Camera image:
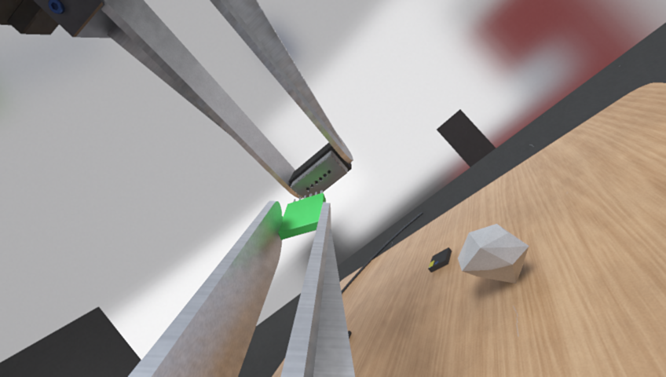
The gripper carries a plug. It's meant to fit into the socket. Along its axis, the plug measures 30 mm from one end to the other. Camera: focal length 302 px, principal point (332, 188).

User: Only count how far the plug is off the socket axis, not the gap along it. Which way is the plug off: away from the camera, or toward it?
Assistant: away

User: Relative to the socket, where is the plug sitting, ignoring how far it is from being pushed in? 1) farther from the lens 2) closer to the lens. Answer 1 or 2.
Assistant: 1

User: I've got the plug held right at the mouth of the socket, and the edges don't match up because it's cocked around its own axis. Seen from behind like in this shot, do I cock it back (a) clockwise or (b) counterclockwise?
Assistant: b

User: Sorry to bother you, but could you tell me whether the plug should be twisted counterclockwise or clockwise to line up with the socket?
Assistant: Counterclockwise

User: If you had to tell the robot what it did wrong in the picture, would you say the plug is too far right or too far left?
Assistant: I'd say it's too far left.

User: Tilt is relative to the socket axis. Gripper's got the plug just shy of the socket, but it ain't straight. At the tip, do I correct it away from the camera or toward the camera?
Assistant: Away

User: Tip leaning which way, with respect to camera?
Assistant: Toward the camera.

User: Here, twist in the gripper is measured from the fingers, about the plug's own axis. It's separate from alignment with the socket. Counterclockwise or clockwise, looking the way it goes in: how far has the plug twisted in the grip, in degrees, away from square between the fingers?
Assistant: counterclockwise, 19 degrees

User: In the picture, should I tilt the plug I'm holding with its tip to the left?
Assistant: No

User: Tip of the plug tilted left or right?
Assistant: Left

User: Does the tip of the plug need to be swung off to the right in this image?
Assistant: Yes.
